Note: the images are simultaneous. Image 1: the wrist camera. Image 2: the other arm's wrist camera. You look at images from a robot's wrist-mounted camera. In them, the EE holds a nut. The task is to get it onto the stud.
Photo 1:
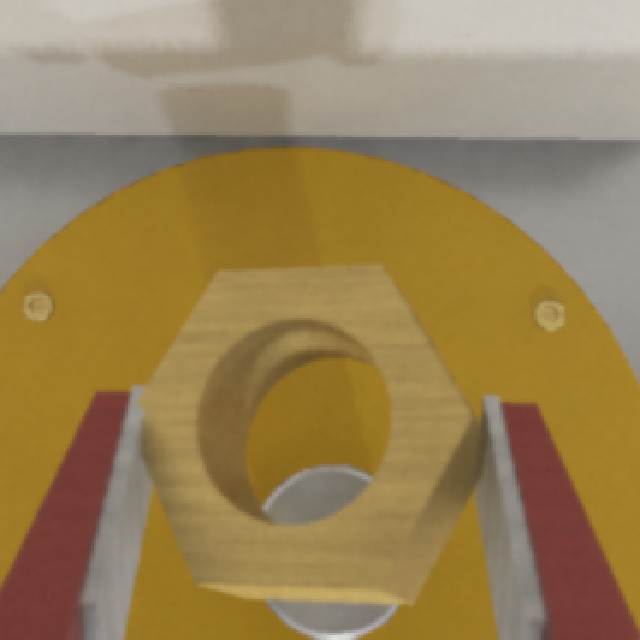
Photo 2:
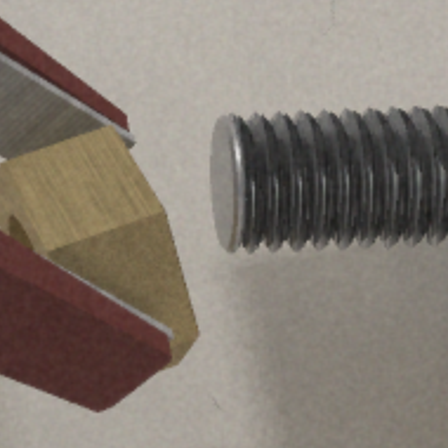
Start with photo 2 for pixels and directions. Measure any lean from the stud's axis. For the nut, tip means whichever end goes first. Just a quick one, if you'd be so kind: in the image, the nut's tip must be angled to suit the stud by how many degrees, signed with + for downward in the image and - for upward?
+17°
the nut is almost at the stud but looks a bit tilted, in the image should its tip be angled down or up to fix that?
its tip should be angled down.
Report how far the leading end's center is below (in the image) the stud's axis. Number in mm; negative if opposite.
8.2
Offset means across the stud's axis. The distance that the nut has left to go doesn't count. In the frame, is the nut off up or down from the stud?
down
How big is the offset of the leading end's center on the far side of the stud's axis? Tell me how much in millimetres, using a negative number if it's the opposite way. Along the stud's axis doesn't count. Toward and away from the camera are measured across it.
7.8
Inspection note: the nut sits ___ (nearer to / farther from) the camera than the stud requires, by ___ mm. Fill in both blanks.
Farther from, 7.8 mm
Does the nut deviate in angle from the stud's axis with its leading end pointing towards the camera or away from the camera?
Away
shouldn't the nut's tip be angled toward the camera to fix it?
yes
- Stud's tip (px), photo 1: (333, 551)
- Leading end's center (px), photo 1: (333, 449)
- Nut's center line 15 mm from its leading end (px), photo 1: (297, 422)
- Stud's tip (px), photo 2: (221, 184)
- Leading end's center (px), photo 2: (147, 245)
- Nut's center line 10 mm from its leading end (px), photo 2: (81, 268)
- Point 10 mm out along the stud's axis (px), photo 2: (149, 187)
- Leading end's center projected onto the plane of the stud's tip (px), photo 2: (214, 243)
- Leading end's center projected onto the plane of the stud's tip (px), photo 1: (331, 451)
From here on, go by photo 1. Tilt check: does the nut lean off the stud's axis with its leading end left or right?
Right
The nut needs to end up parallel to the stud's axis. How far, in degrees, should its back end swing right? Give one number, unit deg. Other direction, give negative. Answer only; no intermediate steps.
15
